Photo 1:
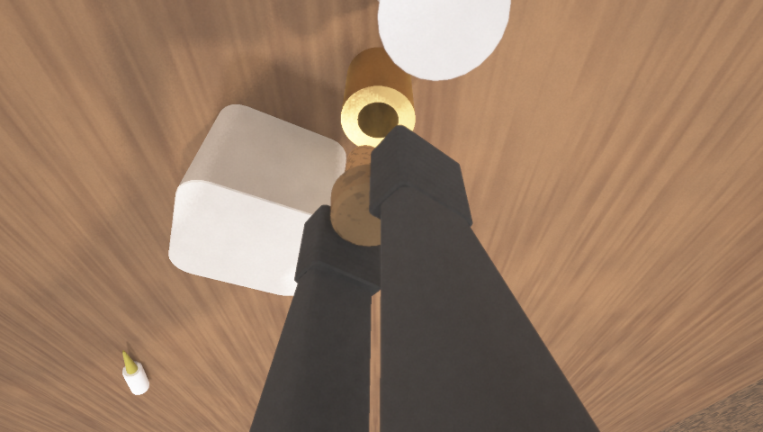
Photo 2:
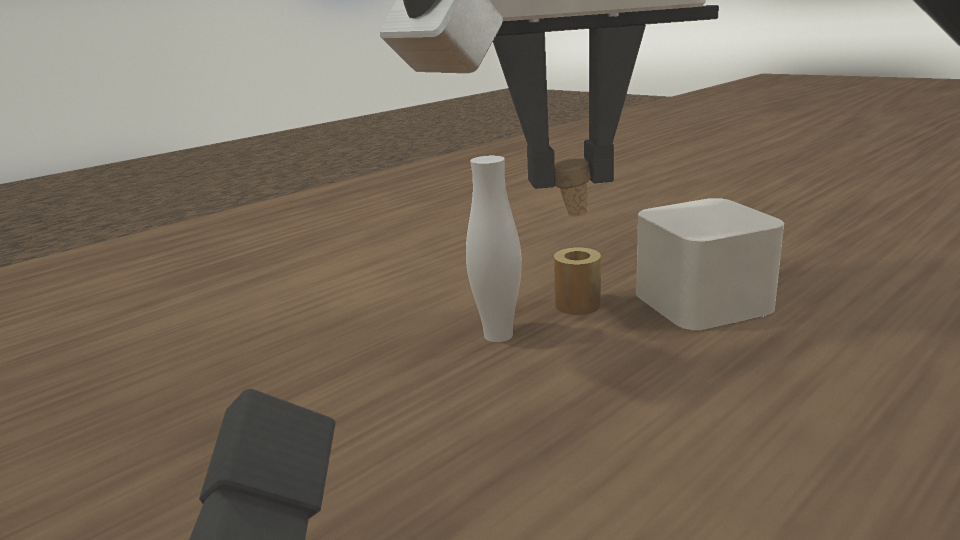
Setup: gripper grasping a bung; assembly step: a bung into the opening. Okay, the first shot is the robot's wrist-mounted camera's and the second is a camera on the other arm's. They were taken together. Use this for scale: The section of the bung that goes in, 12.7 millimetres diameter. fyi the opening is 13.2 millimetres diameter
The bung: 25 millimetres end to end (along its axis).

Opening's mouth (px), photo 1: [378, 120]
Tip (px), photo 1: [365, 161]
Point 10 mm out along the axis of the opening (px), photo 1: [377, 139]
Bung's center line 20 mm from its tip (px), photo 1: [370, 205]
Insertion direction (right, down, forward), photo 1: [0.00, -0.72, 0.69]
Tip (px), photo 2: [578, 212]
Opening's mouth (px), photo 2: [577, 255]
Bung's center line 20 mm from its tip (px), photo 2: [570, 173]
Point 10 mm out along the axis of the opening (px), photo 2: [576, 237]
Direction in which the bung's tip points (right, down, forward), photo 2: [0.23, 0.89, 0.39]
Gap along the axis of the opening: 24 mm
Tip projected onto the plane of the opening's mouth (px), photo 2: [578, 258]
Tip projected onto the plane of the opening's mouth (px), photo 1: [367, 112]
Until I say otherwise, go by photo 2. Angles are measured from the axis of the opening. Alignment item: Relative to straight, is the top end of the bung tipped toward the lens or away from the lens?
The top end is tipped 3° toward the lens.
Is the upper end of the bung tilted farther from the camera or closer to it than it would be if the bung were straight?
closer
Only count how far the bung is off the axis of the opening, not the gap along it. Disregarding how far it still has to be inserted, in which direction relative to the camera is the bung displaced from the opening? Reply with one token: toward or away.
toward
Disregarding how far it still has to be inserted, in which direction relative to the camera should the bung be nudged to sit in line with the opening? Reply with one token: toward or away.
away
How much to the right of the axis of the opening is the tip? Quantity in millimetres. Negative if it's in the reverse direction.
1
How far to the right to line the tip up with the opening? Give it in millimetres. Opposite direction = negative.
-1
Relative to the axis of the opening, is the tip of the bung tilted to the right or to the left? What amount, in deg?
Right, 9 degrees
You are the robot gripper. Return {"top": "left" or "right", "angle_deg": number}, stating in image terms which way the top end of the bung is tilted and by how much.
{"top": "left", "angle_deg": 9}
